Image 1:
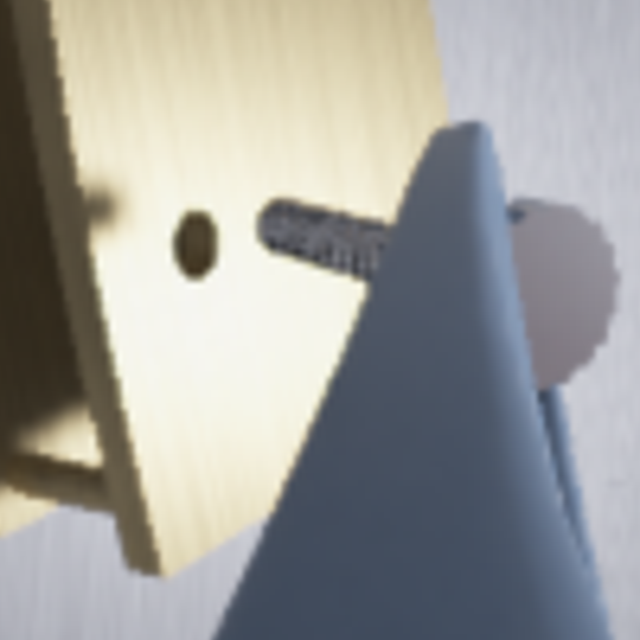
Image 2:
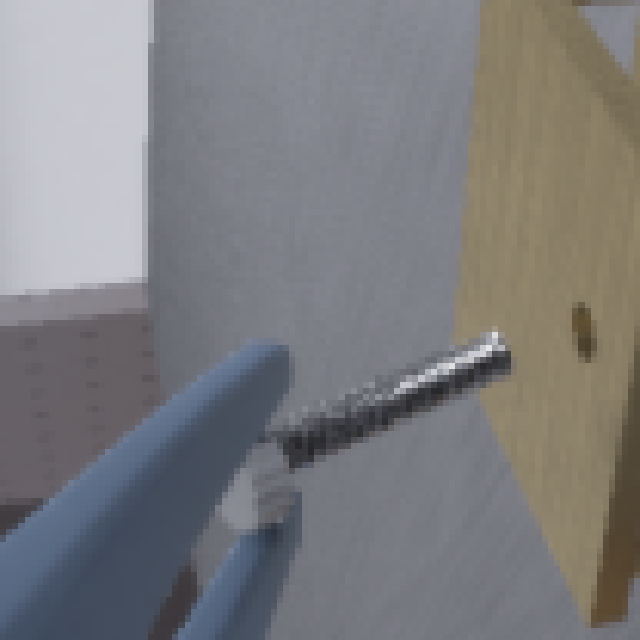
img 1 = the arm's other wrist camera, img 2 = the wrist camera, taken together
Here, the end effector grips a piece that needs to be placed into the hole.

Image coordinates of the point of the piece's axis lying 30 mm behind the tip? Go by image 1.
(477, 279)

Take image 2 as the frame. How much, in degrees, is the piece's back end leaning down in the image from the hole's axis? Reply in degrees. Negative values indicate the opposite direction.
13

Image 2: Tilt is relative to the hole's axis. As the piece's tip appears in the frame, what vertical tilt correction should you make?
Tip tilted down

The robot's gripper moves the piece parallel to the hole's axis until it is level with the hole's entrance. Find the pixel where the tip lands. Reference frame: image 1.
(198, 222)

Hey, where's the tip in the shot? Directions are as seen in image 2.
(500, 353)

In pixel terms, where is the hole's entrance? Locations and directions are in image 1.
(196, 244)

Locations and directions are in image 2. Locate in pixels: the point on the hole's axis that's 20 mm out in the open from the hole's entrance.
(424, 356)

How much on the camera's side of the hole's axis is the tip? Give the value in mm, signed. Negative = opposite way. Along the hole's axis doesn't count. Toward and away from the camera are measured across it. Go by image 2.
-2.0

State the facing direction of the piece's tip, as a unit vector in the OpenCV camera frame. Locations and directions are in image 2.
[0.70, -0.27, 0.65]

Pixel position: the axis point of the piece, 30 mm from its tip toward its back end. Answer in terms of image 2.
(289, 444)

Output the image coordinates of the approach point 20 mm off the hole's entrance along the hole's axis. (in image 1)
(363, 252)

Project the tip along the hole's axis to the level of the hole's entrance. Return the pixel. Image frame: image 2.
(579, 341)

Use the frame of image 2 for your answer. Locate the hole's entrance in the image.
(584, 332)

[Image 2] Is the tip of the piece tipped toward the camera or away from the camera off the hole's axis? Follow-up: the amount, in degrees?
Away, 17°

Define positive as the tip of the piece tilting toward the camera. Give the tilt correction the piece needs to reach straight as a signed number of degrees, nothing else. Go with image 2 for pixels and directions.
17

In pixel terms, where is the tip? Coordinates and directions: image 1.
(279, 225)
